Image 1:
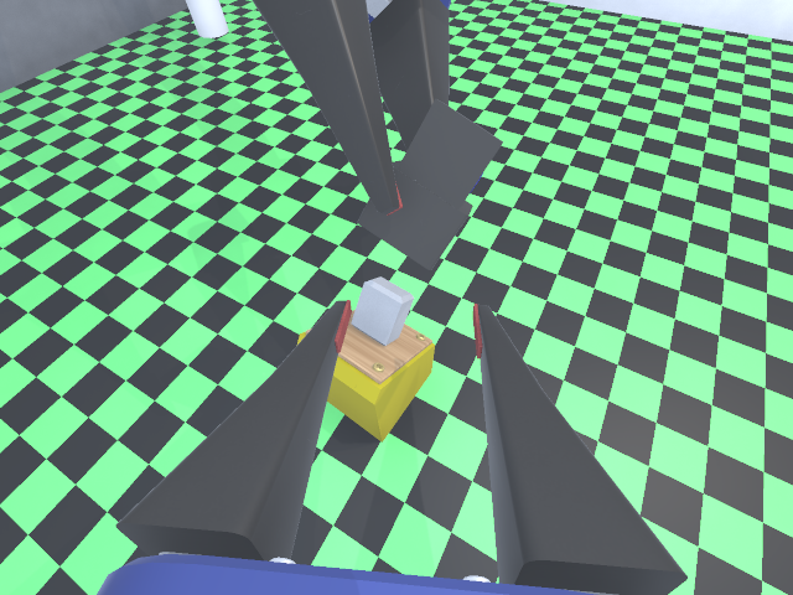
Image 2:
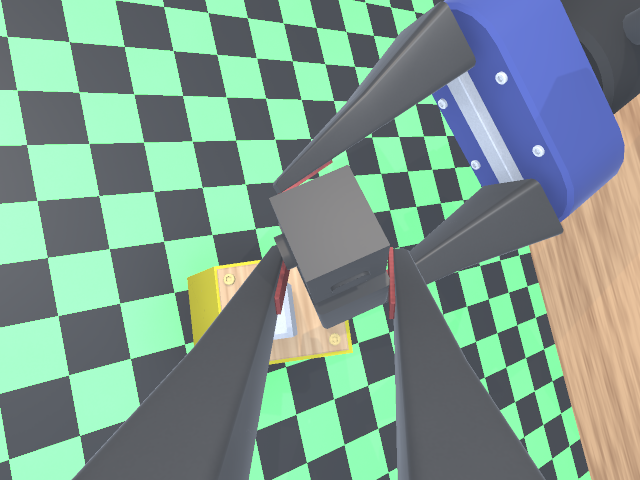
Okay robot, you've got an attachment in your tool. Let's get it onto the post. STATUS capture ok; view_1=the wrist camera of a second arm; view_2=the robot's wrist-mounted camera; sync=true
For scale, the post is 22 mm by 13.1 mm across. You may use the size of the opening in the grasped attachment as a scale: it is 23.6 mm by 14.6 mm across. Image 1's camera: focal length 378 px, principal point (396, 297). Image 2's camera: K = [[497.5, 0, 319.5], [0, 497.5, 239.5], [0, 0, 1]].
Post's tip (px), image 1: (390, 286)
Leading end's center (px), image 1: (400, 239)
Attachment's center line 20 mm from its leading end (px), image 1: (428, 194)
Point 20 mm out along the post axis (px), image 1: (404, 248)
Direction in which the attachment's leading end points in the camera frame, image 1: [-0.49, 0.75, 0.45]
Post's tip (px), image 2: (273, 311)
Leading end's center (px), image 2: (336, 273)
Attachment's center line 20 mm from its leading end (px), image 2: (333, 254)
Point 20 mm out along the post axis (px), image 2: (266, 311)
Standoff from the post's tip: 31.3 mm
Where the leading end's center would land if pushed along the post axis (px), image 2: (336, 279)
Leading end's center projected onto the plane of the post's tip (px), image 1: (376, 309)

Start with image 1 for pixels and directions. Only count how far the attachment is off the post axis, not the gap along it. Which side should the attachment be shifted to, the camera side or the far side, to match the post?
The far side, 27.8 mm.

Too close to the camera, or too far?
Too close.

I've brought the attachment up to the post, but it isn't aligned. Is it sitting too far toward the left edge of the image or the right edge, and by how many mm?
The left edge, 2.6 mm

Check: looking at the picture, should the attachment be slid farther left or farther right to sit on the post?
Farther right

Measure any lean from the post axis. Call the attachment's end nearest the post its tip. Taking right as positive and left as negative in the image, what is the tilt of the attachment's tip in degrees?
-11.3°

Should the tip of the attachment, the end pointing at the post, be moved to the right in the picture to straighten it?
Yes

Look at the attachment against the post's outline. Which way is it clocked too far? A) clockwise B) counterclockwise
B

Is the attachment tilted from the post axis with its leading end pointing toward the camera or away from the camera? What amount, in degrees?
Away, 3.8°

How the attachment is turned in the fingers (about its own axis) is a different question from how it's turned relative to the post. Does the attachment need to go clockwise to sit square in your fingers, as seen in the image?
Yes

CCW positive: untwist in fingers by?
-26.8°

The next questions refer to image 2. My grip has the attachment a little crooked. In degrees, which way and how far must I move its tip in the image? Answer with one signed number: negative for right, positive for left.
2.8°

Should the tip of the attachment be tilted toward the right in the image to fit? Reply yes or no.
no
